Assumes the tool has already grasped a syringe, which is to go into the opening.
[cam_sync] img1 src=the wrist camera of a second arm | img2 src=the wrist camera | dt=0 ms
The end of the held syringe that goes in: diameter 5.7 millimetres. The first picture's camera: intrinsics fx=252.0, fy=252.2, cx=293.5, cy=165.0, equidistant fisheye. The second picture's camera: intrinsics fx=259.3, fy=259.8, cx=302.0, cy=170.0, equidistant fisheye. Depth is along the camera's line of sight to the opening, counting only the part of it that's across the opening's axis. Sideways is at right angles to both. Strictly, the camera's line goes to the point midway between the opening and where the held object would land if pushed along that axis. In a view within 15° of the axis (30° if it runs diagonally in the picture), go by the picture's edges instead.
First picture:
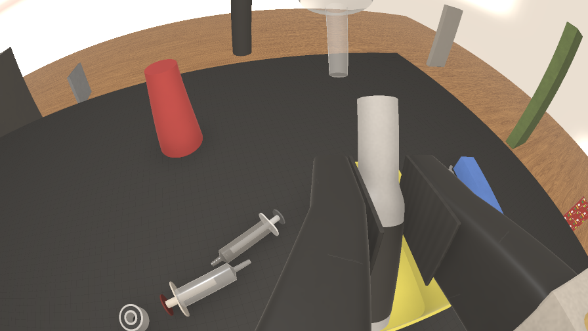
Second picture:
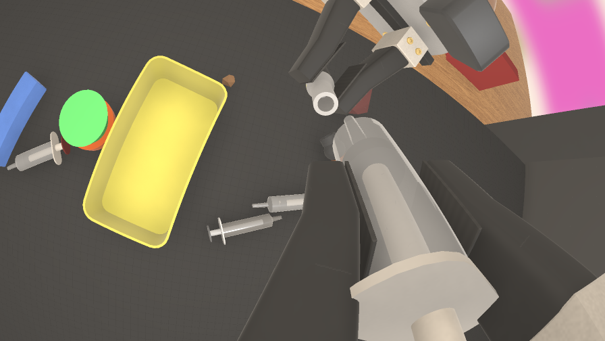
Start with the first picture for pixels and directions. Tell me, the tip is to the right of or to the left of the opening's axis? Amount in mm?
9.5 mm left
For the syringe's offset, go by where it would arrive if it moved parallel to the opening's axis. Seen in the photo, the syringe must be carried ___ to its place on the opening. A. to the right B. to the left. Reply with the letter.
A
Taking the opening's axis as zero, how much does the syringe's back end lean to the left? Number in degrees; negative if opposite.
-2
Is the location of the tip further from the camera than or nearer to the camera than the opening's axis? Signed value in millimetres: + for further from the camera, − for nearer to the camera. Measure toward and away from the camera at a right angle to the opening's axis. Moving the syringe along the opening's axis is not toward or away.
-5.3
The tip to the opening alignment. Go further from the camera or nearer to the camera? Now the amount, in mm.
5.3 mm further
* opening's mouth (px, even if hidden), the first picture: [377, 99]
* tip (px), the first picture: [338, 75]
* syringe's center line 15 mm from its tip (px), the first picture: [336, 20]
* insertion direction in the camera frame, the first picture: [0.01, 1.00, 0.07]
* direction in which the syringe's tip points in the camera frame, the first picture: [-0.01, 0.99, 0.10]
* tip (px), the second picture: [349, 120]
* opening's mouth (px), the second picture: [325, 103]
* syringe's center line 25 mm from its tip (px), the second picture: [363, 148]
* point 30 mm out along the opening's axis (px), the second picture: [335, 136]
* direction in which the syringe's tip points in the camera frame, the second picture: [-0.03, -0.54, 0.84]
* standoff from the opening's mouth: 5.3 mm
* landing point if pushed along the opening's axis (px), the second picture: [347, 115]
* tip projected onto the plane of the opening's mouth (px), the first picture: [339, 96]
